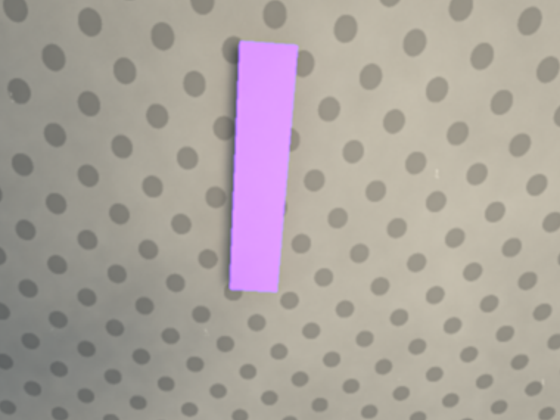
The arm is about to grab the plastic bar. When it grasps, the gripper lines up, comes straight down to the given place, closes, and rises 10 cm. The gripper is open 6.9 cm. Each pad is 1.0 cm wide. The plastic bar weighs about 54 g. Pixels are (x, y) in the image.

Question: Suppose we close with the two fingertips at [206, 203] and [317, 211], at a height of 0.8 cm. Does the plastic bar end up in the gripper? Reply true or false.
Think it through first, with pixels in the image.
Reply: Way in: clear.
The fingers overlap it by 0.6 cm from their tips.
Width at the pads: 3.0 cm
Once gripped, the pads press on it head-on.
Weight: about 54 g
Center of mass: [259, 179], 1.6 cm horizontally from the middle of where it's gripped
The pads can hold that.
Answer: true
